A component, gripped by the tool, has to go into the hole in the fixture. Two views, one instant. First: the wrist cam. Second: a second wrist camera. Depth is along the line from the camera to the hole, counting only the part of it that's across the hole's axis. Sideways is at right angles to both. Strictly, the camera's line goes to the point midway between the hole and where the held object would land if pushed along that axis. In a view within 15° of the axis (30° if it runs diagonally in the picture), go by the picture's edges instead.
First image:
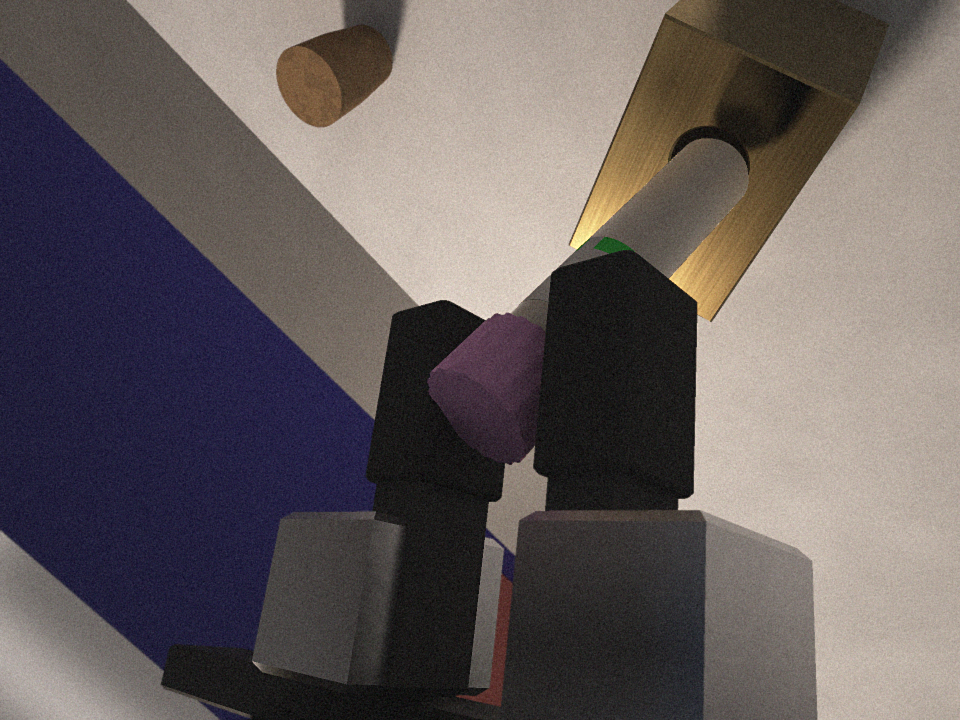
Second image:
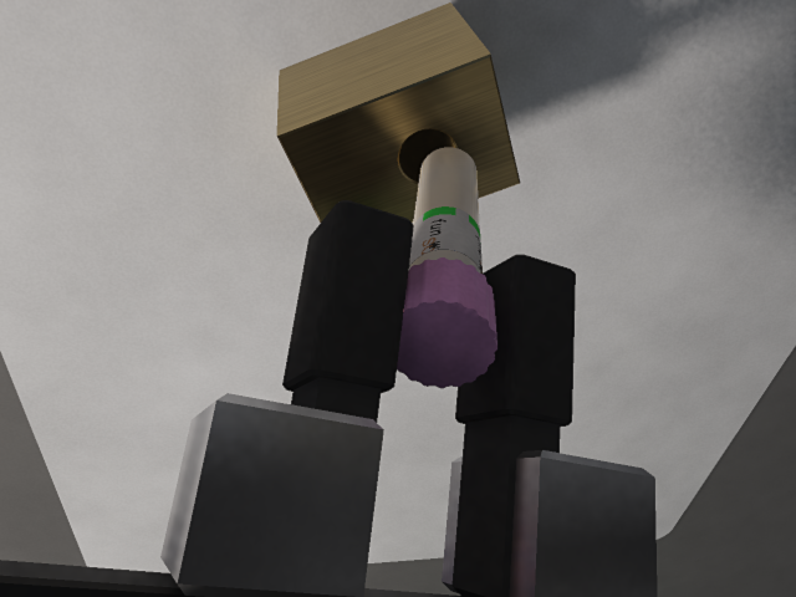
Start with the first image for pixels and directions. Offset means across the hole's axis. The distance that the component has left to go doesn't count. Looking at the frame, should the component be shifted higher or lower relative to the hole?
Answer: Lower
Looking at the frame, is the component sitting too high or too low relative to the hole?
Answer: Too high
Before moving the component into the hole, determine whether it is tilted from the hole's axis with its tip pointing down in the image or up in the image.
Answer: Up
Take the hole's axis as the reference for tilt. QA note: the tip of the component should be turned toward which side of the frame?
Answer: Left
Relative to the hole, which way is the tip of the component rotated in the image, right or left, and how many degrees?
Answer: Right, 11 degrees
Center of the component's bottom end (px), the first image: [715, 170]
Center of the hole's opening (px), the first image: [707, 165]
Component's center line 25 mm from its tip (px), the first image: [621, 266]
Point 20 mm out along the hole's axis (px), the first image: [667, 227]
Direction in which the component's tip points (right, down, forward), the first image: [0.63, -0.61, 0.48]
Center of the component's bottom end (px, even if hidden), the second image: [448, 172]
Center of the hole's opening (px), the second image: [427, 157]
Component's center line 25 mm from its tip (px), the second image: [445, 232]
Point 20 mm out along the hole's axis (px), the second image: [447, 208]
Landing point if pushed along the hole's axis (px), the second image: [442, 159]
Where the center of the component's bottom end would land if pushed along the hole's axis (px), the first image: [725, 154]
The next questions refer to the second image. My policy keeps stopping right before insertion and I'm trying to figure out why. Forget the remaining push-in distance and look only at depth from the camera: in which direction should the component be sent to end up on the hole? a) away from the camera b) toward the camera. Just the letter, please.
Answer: b
